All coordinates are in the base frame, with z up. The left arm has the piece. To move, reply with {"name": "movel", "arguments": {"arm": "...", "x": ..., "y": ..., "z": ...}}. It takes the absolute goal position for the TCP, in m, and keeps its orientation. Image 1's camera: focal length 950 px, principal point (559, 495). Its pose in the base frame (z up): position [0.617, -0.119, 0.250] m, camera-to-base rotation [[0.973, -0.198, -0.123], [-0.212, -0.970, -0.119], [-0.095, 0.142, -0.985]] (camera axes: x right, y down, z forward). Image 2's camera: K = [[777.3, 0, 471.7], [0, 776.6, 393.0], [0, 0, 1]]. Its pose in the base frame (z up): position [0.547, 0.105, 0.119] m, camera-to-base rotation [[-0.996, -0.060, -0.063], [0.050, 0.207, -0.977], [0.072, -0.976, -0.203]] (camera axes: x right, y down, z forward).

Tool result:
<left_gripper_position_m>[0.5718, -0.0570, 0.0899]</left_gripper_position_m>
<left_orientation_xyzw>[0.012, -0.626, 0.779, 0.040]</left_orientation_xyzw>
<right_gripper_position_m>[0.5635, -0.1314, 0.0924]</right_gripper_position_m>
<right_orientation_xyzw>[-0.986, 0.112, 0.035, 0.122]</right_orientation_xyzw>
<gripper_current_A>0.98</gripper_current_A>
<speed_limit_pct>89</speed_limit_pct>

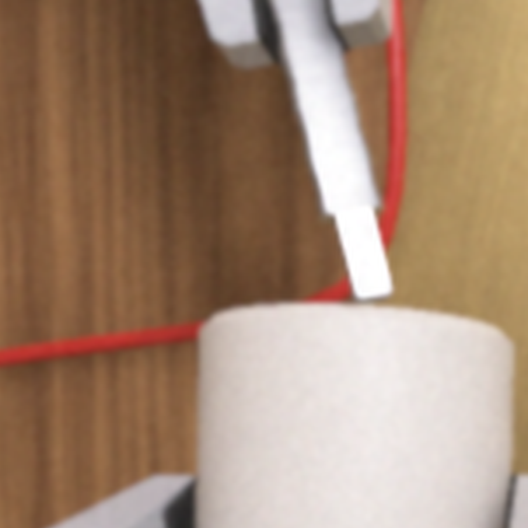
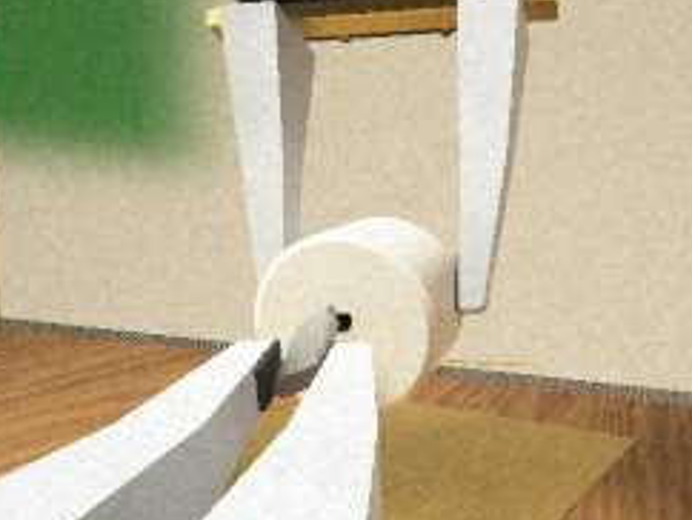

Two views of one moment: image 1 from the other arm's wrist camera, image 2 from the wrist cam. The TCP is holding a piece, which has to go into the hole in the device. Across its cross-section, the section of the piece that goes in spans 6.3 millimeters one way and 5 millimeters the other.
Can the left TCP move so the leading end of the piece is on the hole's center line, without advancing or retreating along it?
{"name": "movel", "arguments": {"arm": "left", "x": 0.5687, "y": -0.0567, "z": 0.0870}}
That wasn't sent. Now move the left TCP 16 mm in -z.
{"name": "movel", "arguments": {"arm": "left", "x": 0.5718, "y": -0.0570, "z": 0.0739}}
